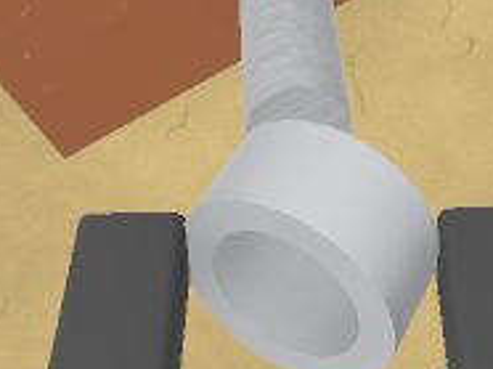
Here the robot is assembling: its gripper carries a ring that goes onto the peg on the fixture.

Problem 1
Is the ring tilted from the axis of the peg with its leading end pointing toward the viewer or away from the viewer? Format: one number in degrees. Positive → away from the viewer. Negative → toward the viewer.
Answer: -6
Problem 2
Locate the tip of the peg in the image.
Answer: x=298, y=133
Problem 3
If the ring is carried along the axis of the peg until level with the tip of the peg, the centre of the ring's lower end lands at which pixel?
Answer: x=328, y=149
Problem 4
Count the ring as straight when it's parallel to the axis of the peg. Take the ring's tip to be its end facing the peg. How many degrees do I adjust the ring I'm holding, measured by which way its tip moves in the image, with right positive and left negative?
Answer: -31°
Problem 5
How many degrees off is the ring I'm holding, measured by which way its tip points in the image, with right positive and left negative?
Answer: 31°
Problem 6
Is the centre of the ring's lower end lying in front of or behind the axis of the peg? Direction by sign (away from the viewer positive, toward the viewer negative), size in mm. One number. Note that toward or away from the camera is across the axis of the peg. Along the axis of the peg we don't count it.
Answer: 3.1
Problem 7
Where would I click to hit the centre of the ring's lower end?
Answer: x=335, y=208
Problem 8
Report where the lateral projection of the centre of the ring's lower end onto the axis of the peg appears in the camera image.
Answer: x=303, y=190
